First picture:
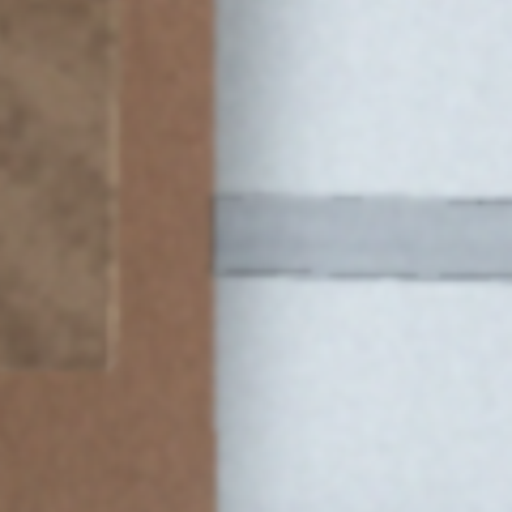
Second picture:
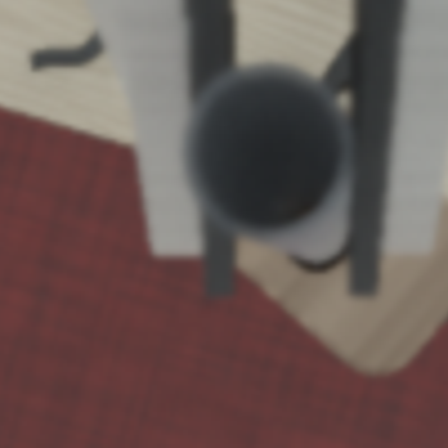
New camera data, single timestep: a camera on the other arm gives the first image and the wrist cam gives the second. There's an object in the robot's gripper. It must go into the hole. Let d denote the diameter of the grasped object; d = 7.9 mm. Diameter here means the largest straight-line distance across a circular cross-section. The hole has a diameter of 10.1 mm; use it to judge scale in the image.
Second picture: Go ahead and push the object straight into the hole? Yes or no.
Yes. It's lined up and straight, so guide it straight in.
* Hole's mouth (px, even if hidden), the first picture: [116, 229]
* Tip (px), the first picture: [211, 234]
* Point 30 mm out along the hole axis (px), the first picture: [442, 233]
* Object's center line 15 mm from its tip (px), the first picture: [375, 237]
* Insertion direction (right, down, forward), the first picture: [-1.00, -0.01, 0.05]
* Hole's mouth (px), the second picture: [317, 236]
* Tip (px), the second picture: [316, 230]
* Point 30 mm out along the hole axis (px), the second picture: [315, 231]
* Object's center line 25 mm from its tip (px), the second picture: [313, 225]
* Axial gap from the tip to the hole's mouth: 8.8 mm
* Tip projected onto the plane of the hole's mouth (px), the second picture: [317, 232]
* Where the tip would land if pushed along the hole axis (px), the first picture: [116, 233]
